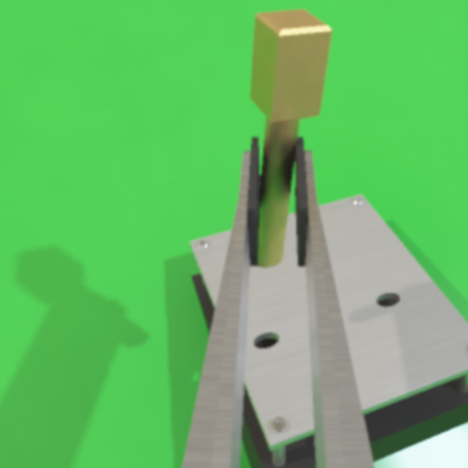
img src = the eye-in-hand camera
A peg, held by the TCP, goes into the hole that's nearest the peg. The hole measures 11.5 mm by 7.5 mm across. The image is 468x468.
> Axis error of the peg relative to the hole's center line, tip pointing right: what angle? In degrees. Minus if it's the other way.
-5.1

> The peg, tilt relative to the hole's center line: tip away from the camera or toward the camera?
Toward

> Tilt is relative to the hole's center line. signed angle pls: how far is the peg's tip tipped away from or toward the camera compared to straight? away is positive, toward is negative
-3.6°

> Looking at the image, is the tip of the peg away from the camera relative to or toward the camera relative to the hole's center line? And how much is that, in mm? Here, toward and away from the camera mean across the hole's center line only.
Toward, 1 mm

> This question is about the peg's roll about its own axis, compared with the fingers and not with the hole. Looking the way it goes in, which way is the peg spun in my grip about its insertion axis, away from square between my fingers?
Counterclockwise

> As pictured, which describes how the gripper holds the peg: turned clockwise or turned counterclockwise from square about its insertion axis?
It's held turned counterclockwise from square.

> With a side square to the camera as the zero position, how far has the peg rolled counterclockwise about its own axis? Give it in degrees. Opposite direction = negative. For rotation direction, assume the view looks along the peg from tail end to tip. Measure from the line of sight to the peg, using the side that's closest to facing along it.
+28.4
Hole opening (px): (266, 340)
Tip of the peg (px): (268, 260)
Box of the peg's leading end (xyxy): [253, 253, 282, 267]
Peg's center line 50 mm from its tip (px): (280, 141)
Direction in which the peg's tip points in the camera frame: [-0.06, 0.81, 0.58]
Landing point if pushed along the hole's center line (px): (269, 342)
